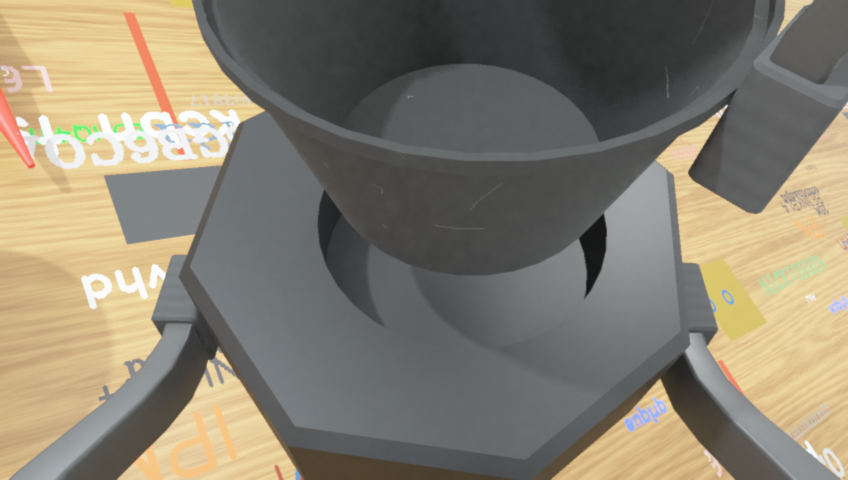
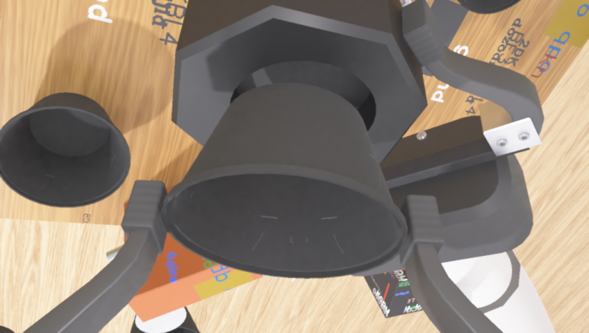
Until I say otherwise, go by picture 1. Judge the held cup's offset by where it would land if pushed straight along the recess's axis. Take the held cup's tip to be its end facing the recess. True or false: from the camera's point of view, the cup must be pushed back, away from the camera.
False
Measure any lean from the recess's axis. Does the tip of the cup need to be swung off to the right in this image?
No.
